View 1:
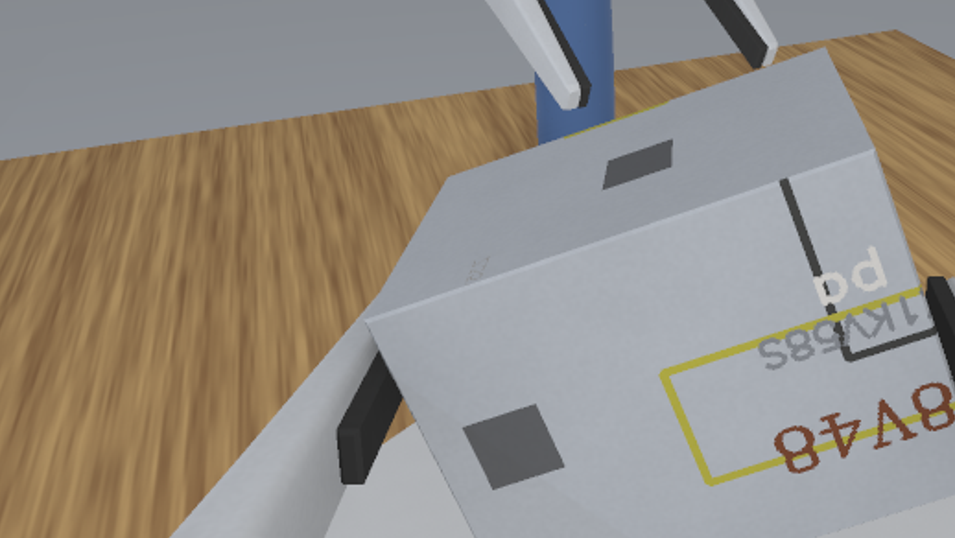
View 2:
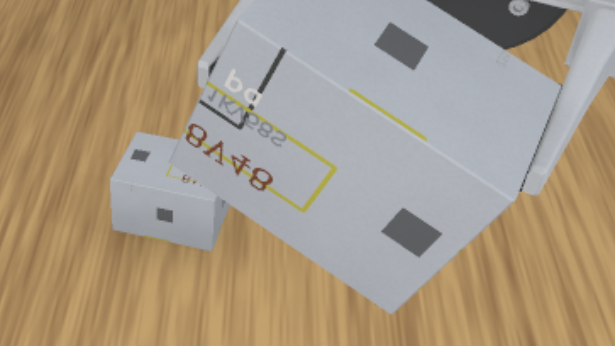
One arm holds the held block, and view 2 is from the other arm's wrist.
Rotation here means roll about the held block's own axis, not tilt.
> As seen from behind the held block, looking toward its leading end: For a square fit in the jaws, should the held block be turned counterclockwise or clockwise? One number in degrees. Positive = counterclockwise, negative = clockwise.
-21
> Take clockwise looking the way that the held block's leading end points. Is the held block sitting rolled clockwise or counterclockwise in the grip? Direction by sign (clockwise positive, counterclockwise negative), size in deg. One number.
-21
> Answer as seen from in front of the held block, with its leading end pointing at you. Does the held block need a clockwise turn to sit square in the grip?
No
